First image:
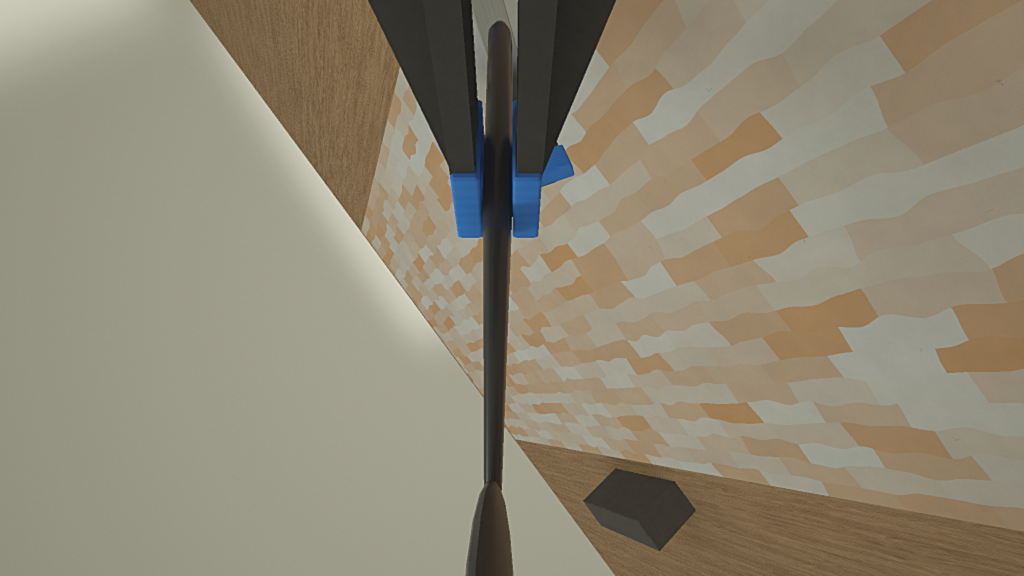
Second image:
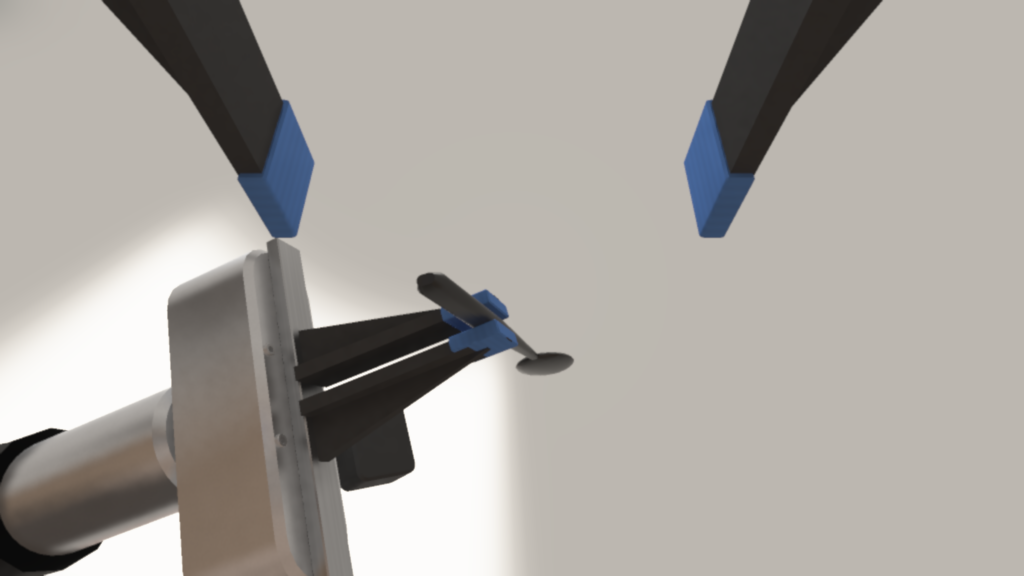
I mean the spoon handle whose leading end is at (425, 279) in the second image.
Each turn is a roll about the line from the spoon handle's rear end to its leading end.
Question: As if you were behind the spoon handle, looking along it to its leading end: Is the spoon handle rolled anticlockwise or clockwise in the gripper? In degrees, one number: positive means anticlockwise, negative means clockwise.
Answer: 7

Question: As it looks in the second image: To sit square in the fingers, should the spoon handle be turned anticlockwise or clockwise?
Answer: Anticlockwise

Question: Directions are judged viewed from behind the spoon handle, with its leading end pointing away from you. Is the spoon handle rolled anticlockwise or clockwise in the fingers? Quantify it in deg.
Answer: Anticlockwise, 7°

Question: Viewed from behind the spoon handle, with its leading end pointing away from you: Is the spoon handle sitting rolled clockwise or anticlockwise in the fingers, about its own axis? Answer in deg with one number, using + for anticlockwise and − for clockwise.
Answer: 7
